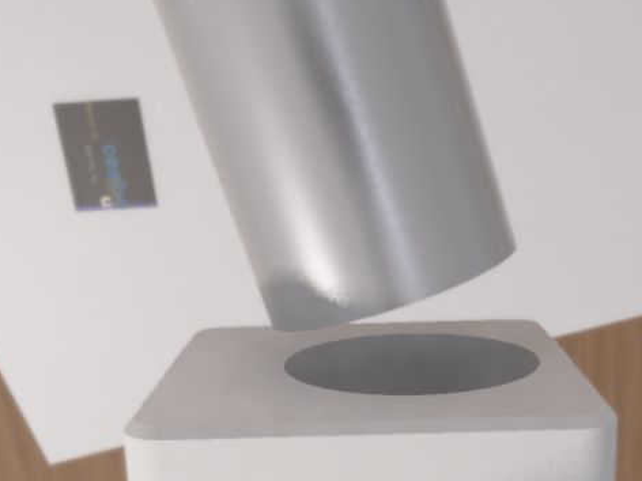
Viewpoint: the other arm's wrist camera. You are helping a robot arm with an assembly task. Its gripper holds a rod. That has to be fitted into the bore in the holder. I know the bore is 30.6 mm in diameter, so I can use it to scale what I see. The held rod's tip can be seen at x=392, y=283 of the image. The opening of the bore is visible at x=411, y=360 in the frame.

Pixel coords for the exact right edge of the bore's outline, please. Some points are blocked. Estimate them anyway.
x=538, y=358
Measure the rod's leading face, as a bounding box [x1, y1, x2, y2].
[272, 239, 517, 331]
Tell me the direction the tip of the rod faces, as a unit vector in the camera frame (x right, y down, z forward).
[0.32, 0.91, 0.27]
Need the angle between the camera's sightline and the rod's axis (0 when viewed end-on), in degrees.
79.8°
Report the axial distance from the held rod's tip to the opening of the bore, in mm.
10 mm
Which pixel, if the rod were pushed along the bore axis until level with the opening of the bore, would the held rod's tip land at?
x=394, y=361
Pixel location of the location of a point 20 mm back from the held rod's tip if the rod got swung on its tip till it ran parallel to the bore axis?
x=389, y=106
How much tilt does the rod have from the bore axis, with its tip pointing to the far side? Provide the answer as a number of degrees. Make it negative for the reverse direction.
+1.3
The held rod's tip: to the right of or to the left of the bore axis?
left
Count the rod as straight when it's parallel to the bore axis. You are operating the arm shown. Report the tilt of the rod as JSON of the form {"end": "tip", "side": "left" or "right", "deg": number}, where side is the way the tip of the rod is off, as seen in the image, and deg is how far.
{"end": "tip", "side": "right", "deg": 16.8}
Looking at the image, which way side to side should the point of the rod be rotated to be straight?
Left
